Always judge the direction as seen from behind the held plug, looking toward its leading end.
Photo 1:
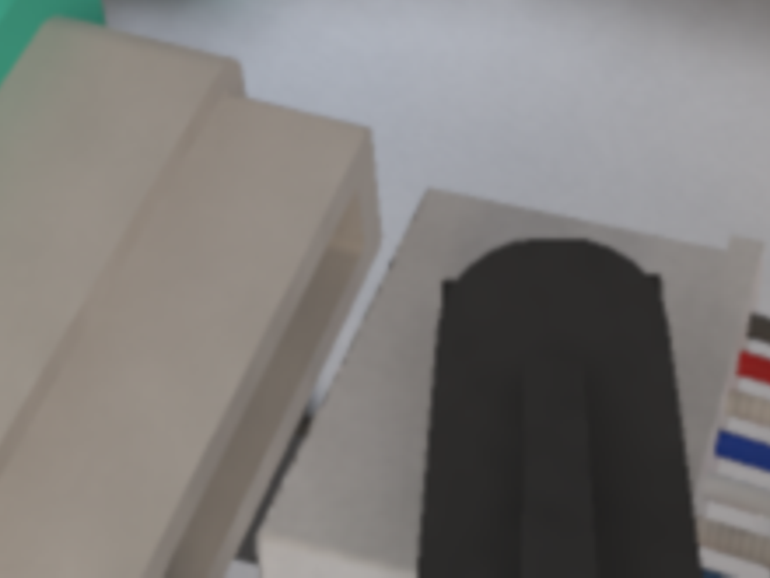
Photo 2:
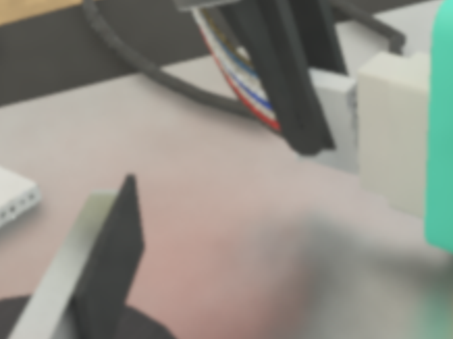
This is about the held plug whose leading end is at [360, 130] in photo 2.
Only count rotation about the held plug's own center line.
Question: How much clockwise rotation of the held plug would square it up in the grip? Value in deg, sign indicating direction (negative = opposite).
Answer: -9

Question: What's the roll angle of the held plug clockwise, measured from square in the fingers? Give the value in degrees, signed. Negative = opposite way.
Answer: 9

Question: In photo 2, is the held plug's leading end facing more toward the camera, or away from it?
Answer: toward
